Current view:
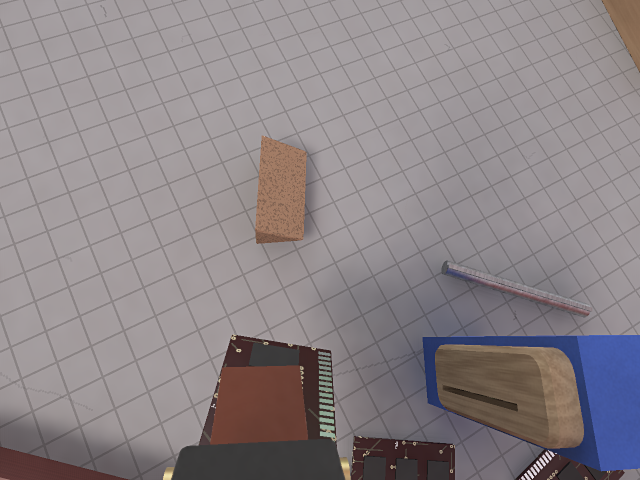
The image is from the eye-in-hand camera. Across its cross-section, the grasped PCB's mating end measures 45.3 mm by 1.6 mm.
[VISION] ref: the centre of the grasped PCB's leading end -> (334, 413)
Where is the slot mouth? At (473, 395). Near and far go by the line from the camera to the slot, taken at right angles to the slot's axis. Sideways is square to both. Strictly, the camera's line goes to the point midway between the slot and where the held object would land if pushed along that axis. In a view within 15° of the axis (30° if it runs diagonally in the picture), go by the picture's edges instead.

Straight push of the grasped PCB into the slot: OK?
Not yet. Tilt the grasped PCB's rear end 10° down in the image, pivoting on its leading end. Turn it 39° counterclockwise, as seen from its rear end. Shift the grasped PCB 3.0 mm up in the image and 20.1 mm away from the camera. Then push it straight in.

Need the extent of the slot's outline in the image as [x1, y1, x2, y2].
[442, 384, 518, 411]

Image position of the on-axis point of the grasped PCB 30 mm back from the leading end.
(215, 395)

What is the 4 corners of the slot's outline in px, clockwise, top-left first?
(442, 384), (516, 403), (518, 411), (442, 390)

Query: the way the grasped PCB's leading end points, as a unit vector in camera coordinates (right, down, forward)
[0.98, 0.19, 0.09]

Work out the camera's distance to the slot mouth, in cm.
14.6 cm

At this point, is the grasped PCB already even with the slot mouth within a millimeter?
no

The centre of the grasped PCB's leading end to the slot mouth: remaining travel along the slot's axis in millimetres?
48.7 mm

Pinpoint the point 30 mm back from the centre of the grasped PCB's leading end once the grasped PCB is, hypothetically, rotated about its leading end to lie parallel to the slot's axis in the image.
(212, 418)
